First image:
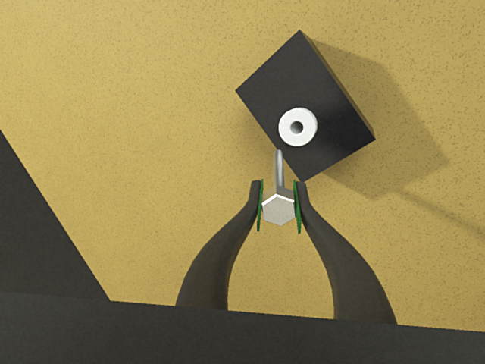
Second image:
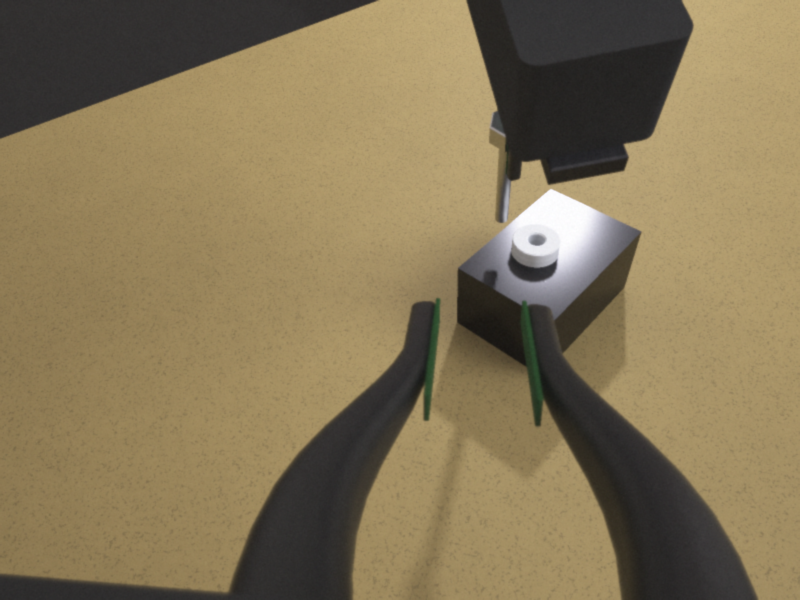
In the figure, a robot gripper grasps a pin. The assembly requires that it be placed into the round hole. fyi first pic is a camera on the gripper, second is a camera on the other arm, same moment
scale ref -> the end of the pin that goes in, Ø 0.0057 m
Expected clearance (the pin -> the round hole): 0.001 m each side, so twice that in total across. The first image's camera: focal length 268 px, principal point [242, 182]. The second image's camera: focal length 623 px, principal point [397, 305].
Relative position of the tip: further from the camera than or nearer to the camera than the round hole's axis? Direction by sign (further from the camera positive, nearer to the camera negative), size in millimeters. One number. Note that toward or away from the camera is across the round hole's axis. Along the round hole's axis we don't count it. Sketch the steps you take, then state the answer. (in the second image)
The second image: tip at [501, 217], round hole at [536, 239]
The first image: tip at [277, 154], round hole at [296, 128]
Let g be the gap along the axis, d the offset away from the second image's camera, and s the offset to the right in the second image
s ≈ -16.3 mm
In the second image it looks 7.5 mm out along the axis: 0.75 g + 0.67 d + 0.03 s = 7.5
In the first image it looks 5.0 mm across the axis (down is positive): -0.87 d - 0.49 s = 5.0
Solving: g = 7.6 mm, d = 3.4 mm
Final answer: 3.4
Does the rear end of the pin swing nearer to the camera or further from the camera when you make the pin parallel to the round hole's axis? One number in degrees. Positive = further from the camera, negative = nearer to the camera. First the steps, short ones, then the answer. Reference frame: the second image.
Tip at [501, 217]
30 mm back along its center line: [504, 175]
If it were straight, that would be at [506, 160]
The difference has a component of 12.7 px nearer to the camera
At about 1.5 px/mm, that's 12.7 / 1.5 = 8.5 mm
Its rear end leans asin(8.5 / 30) = 16° that way, so its tip points further from the camera
Final answer: 16
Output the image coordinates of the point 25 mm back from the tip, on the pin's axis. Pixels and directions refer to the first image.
[278, 171]
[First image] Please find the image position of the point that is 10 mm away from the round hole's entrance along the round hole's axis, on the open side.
[292, 131]
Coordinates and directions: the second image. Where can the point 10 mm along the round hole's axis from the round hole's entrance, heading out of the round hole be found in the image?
[539, 221]
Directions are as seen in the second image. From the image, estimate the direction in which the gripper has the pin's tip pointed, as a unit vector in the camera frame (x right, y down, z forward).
[0.11, 0.43, 0.90]
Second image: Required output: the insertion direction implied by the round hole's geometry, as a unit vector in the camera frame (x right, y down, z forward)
[0.06, 0.67, 0.74]
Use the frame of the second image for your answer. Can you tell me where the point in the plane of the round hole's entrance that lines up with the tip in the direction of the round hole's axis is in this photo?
[500, 230]
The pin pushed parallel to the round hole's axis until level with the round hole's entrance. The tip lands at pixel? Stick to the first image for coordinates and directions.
[281, 151]
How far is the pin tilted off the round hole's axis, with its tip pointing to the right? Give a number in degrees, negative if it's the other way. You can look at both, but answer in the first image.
-16
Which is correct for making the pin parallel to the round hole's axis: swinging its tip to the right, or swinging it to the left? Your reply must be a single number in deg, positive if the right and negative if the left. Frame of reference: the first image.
16
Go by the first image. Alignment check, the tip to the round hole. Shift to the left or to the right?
Right
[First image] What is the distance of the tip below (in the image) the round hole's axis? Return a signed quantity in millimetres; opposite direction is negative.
14.4
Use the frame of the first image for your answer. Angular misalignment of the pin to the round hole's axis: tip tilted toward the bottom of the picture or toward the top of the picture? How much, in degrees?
5° up
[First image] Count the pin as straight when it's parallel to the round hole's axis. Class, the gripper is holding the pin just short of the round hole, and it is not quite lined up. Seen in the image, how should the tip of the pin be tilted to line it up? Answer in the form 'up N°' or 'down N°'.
down 5°
